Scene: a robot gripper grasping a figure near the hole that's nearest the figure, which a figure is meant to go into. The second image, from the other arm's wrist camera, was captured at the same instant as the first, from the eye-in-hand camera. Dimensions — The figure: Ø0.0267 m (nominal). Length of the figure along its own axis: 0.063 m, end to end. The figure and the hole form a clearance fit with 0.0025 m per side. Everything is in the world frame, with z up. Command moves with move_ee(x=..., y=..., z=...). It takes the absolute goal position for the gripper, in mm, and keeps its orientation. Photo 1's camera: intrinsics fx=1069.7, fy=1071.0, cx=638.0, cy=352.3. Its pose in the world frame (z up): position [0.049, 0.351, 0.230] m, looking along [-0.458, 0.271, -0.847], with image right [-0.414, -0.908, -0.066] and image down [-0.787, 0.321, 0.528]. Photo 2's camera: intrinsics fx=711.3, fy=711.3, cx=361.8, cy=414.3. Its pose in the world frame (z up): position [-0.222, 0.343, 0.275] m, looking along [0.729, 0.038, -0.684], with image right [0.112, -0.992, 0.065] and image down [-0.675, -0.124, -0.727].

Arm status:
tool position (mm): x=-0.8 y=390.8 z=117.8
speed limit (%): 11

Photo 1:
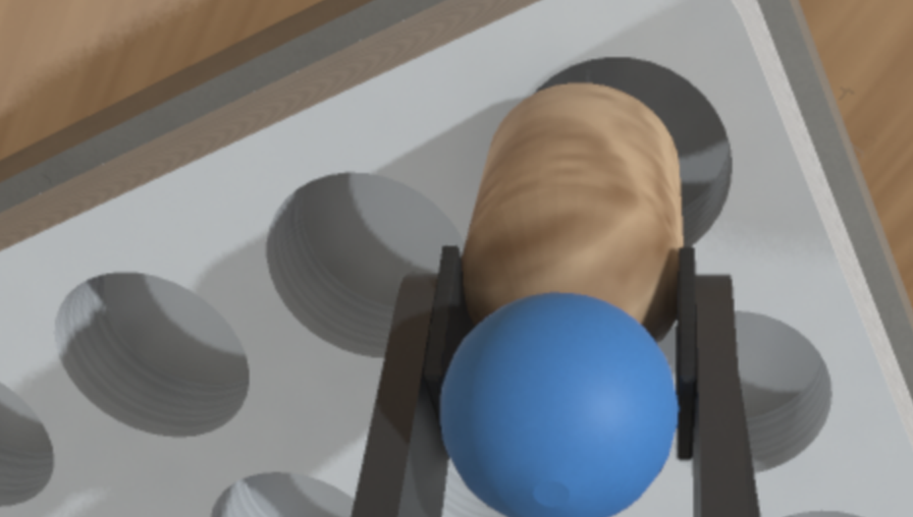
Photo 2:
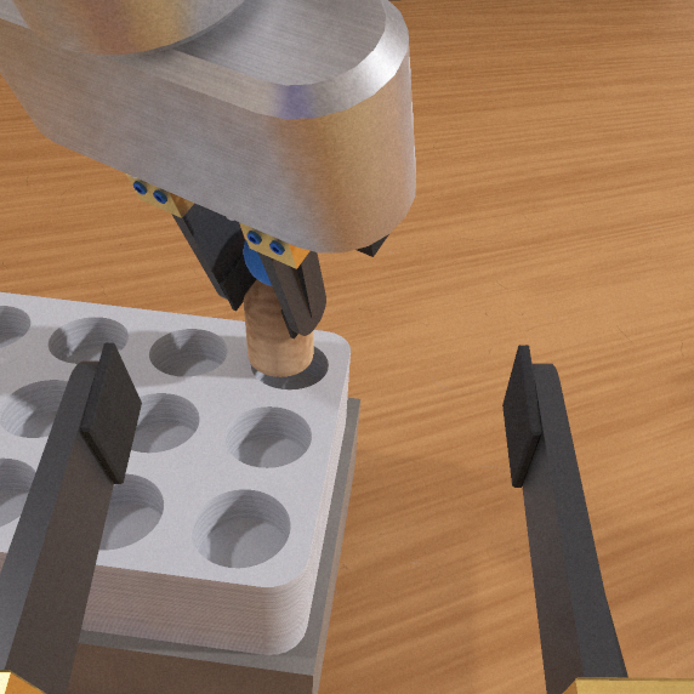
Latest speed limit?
11%
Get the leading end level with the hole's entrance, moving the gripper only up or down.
move_ee(x=-0.8, y=390.8, z=115.0)
